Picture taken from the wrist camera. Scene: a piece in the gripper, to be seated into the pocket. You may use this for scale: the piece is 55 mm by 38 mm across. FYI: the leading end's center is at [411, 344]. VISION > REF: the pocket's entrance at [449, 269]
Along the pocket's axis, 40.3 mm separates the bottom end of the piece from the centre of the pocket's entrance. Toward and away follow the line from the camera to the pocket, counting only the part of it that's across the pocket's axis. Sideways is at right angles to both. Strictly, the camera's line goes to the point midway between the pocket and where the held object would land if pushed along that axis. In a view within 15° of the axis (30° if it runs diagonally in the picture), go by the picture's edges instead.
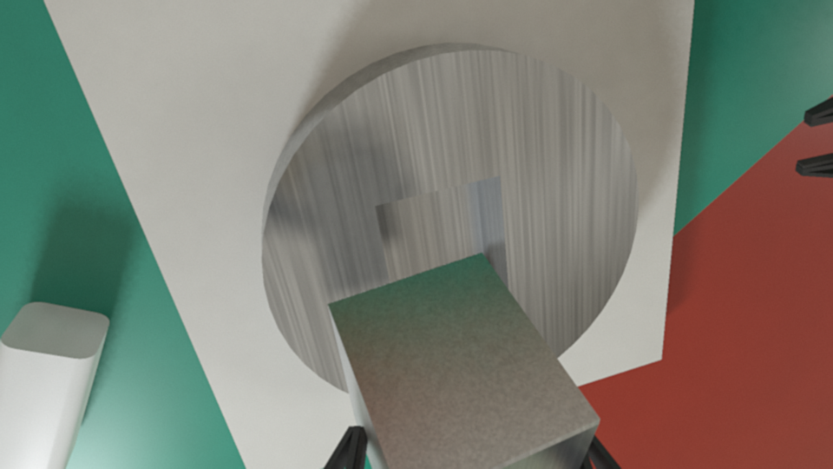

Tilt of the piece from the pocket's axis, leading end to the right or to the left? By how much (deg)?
1° left
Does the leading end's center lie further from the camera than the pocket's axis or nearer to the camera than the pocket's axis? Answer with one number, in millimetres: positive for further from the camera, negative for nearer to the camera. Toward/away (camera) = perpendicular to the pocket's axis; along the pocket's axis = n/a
-12.0
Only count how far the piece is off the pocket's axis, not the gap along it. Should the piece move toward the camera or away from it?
away
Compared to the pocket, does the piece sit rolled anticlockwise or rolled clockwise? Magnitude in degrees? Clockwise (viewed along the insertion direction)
1° clockwise
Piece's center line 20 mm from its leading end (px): [443, 408]
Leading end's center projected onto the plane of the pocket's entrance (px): [381, 271]
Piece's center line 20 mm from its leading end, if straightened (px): [433, 395]
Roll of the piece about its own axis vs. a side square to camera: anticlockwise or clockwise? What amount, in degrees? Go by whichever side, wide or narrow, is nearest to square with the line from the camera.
12° clockwise
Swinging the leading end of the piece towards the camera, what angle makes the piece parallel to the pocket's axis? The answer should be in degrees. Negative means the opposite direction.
-18
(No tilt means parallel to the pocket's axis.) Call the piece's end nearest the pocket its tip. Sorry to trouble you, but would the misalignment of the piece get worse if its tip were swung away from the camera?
No
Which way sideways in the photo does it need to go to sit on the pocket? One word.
right
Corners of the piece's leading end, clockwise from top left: [329, 302], [478, 253], [470, 373], [356, 418]
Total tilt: 18°
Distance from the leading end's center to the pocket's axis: 23.8 mm
